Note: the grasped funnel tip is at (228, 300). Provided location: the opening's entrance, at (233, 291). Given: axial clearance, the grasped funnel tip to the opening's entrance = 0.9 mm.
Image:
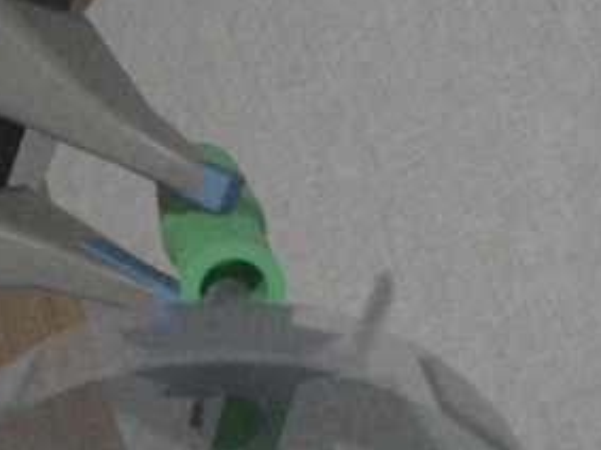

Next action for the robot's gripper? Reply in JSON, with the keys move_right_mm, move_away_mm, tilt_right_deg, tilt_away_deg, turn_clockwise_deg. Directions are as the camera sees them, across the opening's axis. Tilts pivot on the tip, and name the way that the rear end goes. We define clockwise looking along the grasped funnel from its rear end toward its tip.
{"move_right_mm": 1.3, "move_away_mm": -0.8, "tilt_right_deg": 6, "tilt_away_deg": 1, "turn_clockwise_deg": 0}

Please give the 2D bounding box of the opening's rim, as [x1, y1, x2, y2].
[199, 258, 267, 323]

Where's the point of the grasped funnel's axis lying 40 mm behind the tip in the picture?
(228, 413)

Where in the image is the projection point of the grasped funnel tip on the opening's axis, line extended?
(234, 293)

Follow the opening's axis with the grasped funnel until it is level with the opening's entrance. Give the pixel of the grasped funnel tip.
(227, 298)
